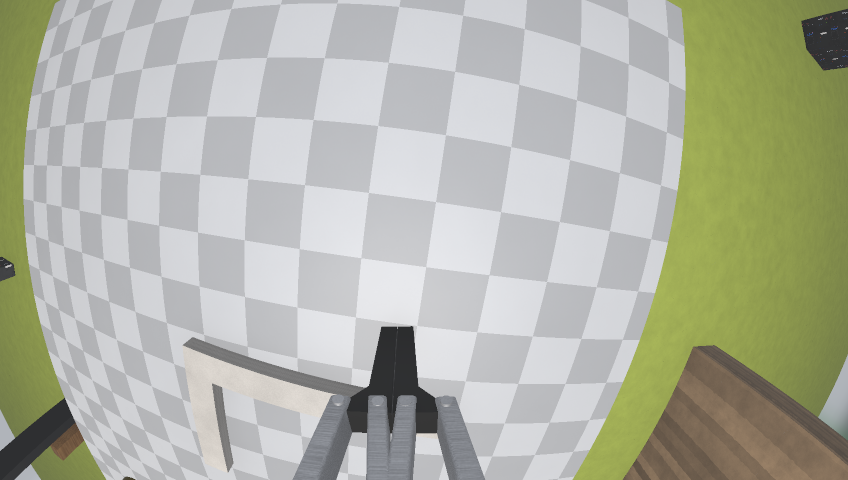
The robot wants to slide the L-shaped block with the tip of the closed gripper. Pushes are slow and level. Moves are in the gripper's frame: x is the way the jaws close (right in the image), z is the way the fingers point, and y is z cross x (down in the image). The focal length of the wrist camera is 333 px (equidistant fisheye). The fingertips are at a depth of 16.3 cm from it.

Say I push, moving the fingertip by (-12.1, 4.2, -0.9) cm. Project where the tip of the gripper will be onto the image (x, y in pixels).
(214, 386)

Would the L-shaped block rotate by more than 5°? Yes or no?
Yes
